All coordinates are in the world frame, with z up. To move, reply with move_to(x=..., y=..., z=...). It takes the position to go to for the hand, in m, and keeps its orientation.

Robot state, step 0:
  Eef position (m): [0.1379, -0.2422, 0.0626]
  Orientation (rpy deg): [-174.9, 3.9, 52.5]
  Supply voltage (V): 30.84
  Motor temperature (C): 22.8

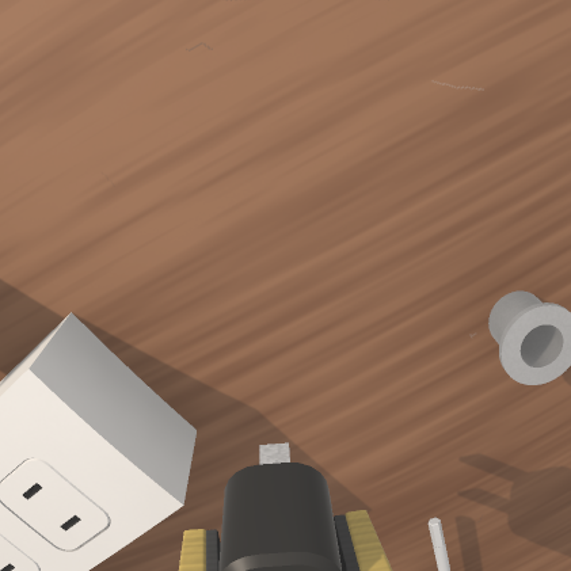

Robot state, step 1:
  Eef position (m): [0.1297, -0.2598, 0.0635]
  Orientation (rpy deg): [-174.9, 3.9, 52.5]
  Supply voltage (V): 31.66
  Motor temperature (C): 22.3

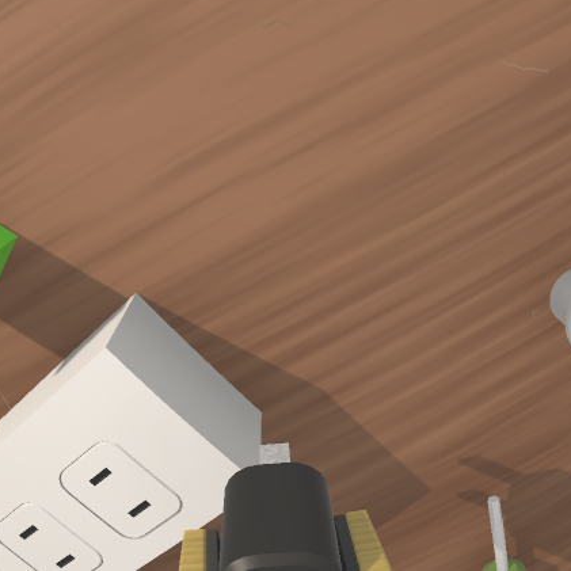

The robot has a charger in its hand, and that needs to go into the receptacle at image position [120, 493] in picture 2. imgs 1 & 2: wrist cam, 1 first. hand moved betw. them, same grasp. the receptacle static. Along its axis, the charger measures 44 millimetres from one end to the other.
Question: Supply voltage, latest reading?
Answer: 31.66 V
